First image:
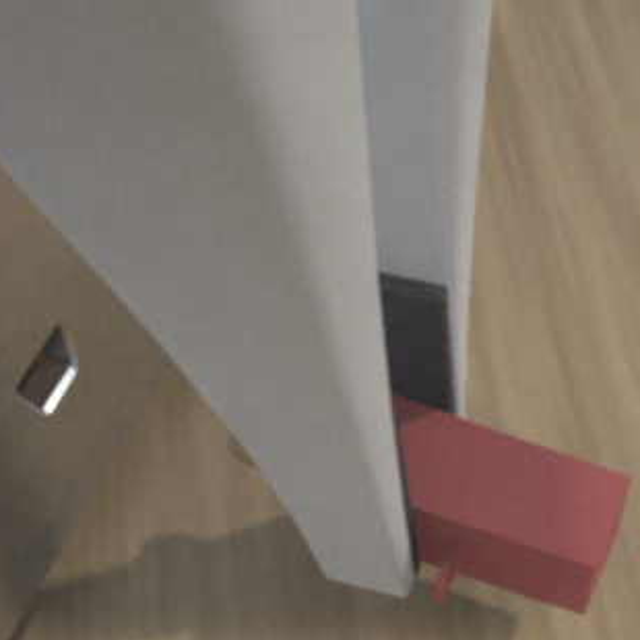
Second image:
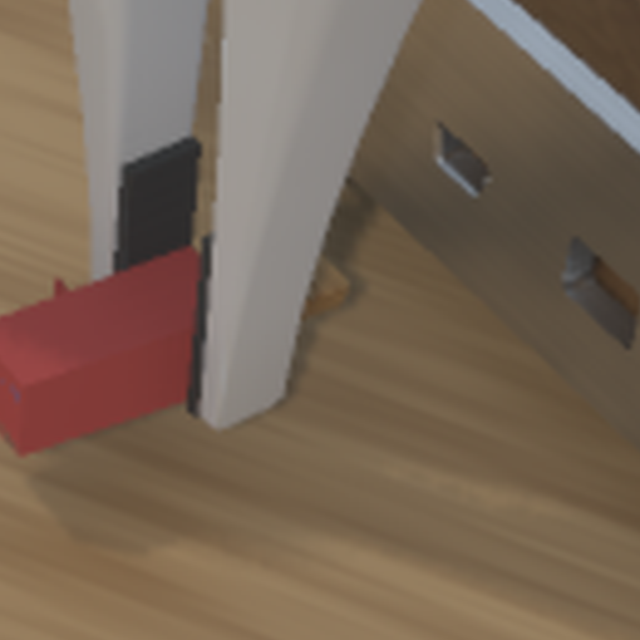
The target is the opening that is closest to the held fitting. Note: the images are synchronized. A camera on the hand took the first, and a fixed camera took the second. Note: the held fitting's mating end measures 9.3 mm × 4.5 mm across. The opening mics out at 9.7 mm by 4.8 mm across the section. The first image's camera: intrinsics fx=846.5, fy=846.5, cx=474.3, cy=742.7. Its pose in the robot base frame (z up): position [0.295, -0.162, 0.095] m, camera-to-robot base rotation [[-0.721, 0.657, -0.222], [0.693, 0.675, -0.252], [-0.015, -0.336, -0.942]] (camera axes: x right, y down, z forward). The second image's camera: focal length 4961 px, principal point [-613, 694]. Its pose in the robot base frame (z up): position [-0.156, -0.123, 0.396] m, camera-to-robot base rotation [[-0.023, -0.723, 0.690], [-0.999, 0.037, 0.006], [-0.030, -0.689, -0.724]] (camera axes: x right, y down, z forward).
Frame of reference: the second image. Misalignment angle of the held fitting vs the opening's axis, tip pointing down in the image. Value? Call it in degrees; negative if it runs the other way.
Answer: 2
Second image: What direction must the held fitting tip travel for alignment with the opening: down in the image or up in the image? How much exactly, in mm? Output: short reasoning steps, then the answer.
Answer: Tip at [326, 275], opening at [459, 161]
Gap along the axis ≈ 20.7 mm
Pushed straight in, it lands at [473, 215]
Its miss has a component of 55.1 px down in the image
Scale that way ≈ 8.66 px/mm
Offset = 55.1 / 8.66 = 6.4 mm
So: up, 6.4 mm
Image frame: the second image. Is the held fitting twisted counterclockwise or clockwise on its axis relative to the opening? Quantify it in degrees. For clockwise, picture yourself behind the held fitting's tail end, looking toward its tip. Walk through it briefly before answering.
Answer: Across its tip, its midline runs from [306, 253] to [347, 297]
Matched to the opening, that would run from [306, 252] to [347, 297]
So it's rolled about 2° counterclockwise
So: counterclockwise, 2°
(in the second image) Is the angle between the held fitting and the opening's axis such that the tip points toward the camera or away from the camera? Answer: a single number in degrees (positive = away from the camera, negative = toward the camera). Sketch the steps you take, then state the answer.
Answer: Tip at [326, 275]
30 mm back along its center line: [99, 355]
If it were straight, that would be at [107, 364]
The difference has a component of 4.3 px away from the camera
At about 4.08 px/mm, that's 4.3 / 4.08 = 1.1 mm
Its tail end leans asin(1.1 / 30) = 2° that way, so its tip points toward the camera
So: -2
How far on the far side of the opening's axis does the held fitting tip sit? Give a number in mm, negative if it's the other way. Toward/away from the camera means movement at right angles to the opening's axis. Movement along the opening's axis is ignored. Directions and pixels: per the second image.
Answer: 1.5
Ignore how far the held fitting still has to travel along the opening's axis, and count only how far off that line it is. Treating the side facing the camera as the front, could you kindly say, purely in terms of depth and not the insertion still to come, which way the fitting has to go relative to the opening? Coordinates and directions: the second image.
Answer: Toward the front
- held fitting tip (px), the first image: [248, 427]
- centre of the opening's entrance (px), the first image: [51, 372]
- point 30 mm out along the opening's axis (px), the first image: [300, 443]
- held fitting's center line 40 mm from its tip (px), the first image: [577, 538]
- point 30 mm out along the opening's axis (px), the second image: [244, 248]
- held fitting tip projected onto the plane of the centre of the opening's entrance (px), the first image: [88, 382]
